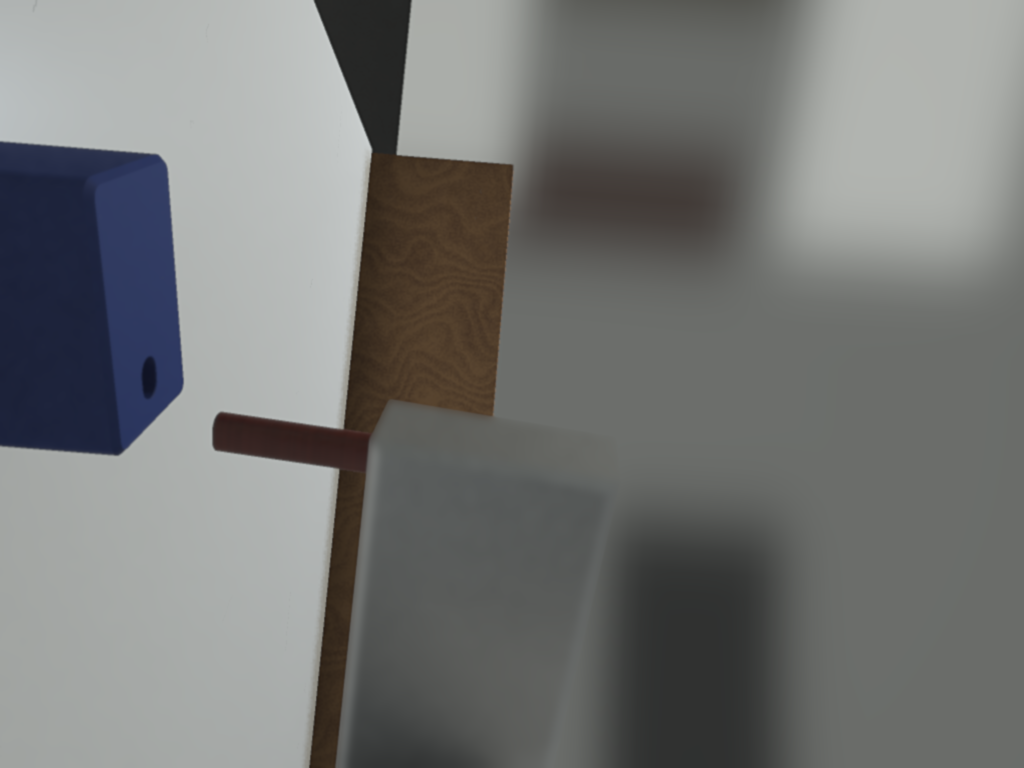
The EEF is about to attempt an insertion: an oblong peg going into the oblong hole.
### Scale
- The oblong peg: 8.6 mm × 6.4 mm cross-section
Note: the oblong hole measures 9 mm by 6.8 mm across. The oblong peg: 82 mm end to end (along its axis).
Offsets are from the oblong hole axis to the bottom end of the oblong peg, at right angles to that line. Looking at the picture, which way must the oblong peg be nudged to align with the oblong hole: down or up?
Up
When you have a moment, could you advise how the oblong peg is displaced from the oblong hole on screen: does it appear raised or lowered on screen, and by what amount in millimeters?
Lowered, 9.7 mm
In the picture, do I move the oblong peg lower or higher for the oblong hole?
Move it higher in the picture.
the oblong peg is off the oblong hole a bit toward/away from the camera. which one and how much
away, 3.2 mm
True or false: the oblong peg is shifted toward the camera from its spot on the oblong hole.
False
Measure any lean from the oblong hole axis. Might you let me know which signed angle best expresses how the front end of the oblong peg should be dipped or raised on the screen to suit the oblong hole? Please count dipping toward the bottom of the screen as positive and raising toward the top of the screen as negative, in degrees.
+4°
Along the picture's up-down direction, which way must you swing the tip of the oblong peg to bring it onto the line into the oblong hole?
Downward
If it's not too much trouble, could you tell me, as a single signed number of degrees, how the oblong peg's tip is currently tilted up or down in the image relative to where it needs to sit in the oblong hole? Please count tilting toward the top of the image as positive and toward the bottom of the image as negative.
+4°
